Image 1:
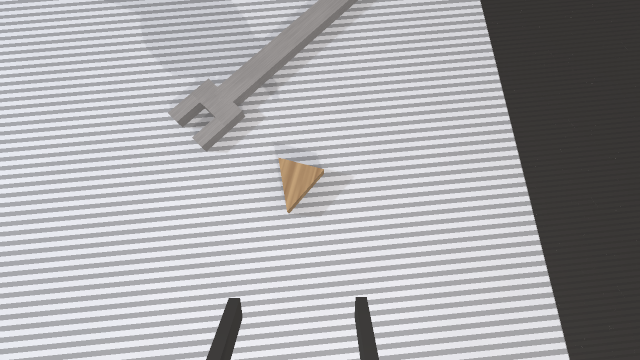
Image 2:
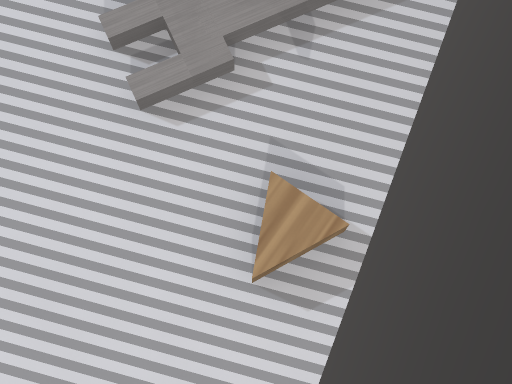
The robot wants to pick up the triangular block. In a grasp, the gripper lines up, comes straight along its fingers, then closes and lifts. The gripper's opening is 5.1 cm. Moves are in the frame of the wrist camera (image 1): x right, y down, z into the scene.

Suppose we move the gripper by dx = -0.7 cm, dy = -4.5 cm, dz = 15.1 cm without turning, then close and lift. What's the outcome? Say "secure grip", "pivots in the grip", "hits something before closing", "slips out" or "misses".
secure grip
